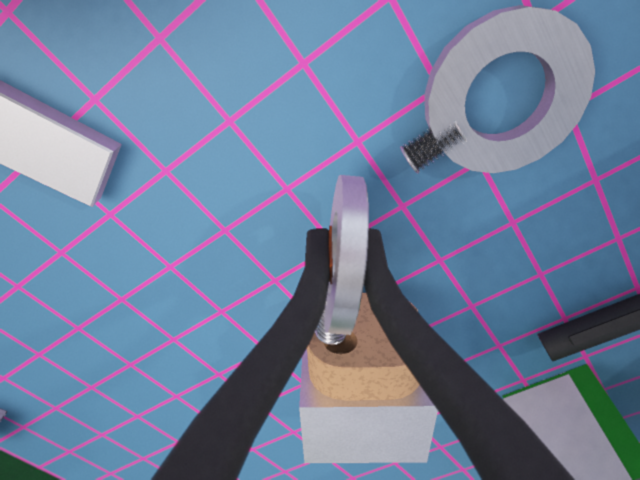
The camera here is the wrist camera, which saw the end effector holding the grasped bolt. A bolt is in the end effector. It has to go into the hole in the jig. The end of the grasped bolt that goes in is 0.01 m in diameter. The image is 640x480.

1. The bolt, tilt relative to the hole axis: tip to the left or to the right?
Left
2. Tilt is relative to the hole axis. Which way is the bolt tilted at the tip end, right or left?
Left
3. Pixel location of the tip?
(330, 333)
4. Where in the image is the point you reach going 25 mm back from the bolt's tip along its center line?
(340, 270)
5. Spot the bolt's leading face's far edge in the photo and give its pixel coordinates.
(330, 322)
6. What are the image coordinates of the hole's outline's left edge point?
(323, 341)
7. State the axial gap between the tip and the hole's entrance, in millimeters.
3.5 mm
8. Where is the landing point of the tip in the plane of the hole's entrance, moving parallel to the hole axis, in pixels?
(330, 340)
